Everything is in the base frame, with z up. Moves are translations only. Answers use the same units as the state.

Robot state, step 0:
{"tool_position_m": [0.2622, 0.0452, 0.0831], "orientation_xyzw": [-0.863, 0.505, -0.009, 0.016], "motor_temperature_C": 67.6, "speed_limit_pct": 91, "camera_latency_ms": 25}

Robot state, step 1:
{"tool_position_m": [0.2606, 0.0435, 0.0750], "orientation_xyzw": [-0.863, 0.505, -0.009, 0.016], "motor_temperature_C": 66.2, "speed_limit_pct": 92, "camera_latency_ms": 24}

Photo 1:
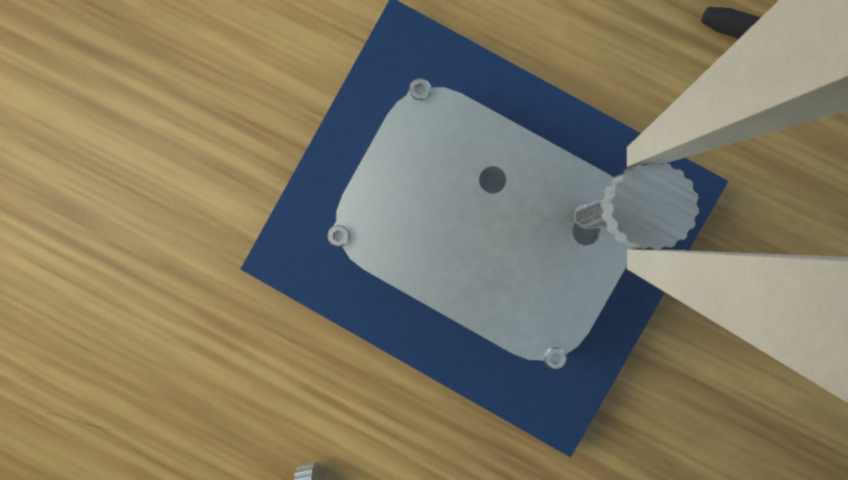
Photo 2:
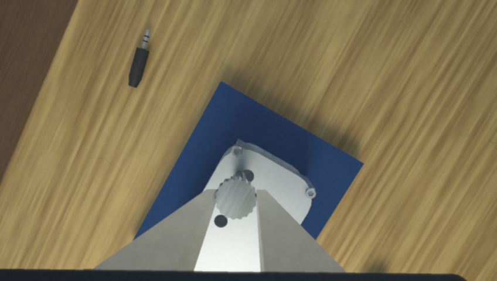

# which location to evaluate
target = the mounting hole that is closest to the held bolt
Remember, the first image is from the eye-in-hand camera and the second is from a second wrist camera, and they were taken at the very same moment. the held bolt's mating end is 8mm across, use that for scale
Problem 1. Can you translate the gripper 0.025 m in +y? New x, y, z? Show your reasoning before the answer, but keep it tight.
Now at [0.2606, 0.0435, 0.0750]
Move by [0.0000, 0.0250, 0.0000]
x: 0.2606 + 0.0000 = 0.2606
y: 0.0435 + 0.0250 = 0.0685
z: 0.0750 + 0.0000 = 0.0750
=> [0.2606, 0.0685, 0.0750]
